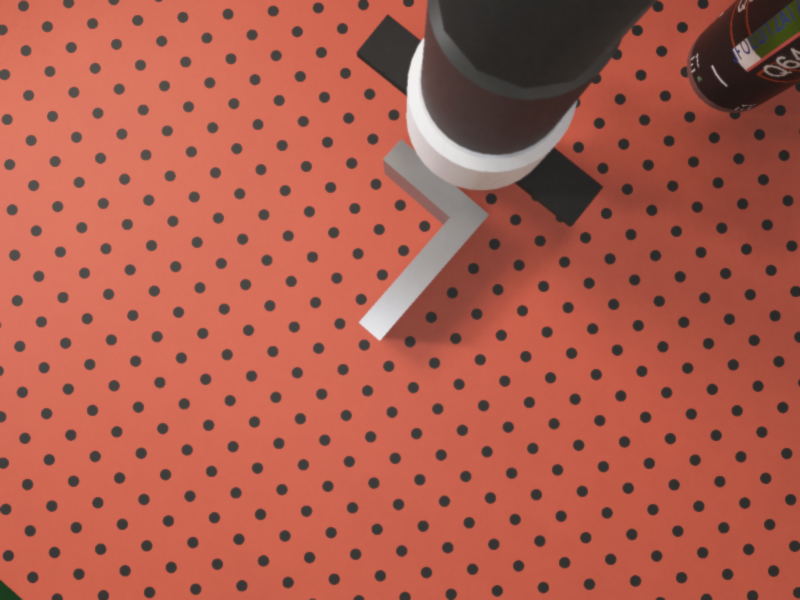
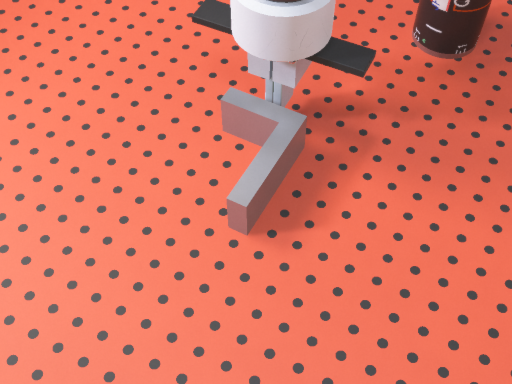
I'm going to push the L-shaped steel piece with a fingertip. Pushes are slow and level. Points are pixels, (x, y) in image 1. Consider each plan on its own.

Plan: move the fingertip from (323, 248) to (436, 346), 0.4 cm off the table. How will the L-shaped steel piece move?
It slides, and turns counterclockwise by about 45° (seen from above).

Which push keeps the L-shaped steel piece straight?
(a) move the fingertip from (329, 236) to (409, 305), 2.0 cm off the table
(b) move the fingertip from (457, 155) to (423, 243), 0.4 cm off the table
(b)

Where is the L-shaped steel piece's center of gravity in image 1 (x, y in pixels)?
(423, 240)

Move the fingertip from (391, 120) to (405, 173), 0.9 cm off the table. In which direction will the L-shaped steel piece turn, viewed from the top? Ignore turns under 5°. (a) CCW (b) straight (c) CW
b

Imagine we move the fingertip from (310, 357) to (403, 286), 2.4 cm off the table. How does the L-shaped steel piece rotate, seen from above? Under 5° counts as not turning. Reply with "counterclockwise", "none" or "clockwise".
counterclockwise

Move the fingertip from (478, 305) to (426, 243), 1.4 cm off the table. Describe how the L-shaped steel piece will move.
It slides along with almost no turn.
